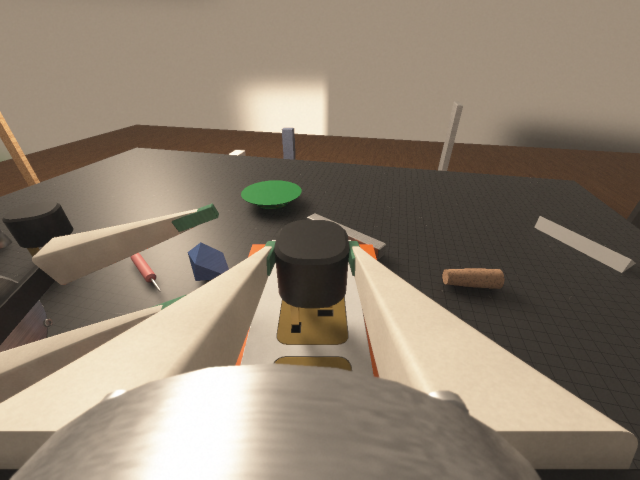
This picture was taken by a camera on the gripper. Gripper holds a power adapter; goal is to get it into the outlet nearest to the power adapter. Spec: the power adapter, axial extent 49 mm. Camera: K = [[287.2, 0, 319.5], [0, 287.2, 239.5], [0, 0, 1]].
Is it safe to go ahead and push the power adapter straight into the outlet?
Yes. It's lined up and straight, so push it straight in.
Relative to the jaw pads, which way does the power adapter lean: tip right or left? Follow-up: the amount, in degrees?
0°
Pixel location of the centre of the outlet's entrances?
x=313, y=312
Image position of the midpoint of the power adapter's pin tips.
x=313, y=306
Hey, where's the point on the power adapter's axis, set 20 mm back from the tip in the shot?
x=312, y=280
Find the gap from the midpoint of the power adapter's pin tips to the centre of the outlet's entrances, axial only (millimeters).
6.2
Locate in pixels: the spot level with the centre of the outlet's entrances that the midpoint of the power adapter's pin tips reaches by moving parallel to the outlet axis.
x=313, y=313
